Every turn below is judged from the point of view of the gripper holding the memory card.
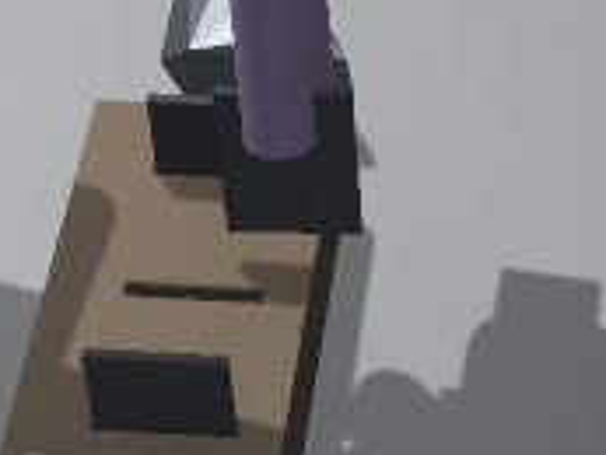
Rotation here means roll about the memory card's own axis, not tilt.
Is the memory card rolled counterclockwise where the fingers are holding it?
Yes
